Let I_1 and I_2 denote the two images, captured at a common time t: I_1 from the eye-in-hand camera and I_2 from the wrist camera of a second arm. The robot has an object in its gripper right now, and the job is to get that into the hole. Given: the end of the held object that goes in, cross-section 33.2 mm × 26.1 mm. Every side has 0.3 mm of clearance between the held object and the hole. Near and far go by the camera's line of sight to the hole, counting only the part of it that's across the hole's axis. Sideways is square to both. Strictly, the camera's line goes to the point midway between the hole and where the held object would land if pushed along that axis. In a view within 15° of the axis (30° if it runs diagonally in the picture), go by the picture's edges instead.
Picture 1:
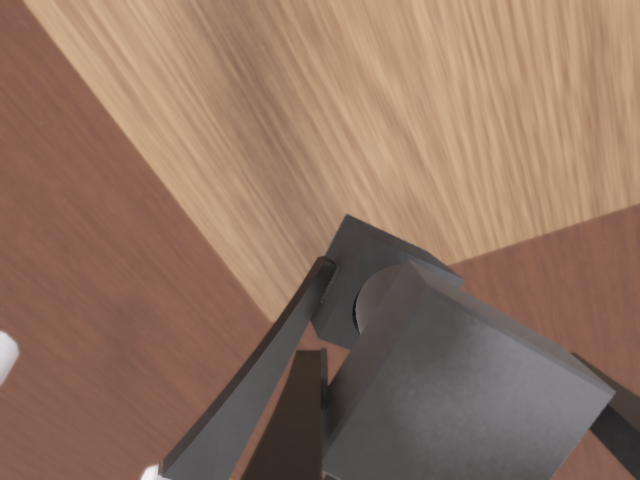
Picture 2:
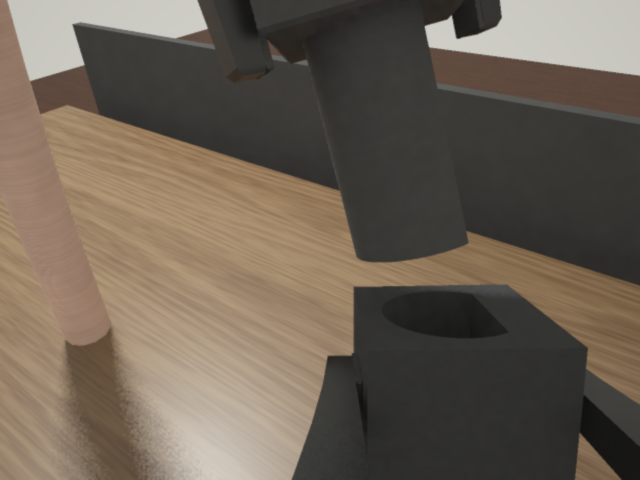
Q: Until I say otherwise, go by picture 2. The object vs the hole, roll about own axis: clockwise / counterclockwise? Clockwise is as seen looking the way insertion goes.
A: clockwise
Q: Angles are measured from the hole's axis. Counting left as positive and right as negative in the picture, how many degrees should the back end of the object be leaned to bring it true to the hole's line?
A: -13.2°
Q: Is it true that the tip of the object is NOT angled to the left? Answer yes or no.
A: yes
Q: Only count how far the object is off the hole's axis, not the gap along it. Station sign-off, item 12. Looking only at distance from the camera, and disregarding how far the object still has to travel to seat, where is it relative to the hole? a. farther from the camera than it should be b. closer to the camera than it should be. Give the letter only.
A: a
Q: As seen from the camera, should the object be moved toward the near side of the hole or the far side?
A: near
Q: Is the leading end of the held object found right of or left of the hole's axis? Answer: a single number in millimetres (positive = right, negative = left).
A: -8.0
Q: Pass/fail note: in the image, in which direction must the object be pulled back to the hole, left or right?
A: Right
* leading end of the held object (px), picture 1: [401, 309]
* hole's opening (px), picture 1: [392, 308]
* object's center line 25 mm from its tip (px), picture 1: [415, 336]
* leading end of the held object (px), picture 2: [419, 240]
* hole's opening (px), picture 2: [449, 311]
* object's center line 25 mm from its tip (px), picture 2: [397, 143]
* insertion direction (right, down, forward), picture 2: [0.02, 0.98, 0.20]
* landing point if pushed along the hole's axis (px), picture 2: [417, 304]
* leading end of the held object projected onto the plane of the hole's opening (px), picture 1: [385, 290]
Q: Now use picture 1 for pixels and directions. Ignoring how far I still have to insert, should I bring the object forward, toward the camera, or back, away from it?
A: I should bring it back.
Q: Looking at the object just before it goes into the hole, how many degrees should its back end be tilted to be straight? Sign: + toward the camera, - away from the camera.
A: -12.4°
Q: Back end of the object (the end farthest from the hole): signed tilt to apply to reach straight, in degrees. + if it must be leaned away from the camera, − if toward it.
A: 12.4°
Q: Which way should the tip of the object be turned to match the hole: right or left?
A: Left
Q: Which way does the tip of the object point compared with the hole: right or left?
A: Right
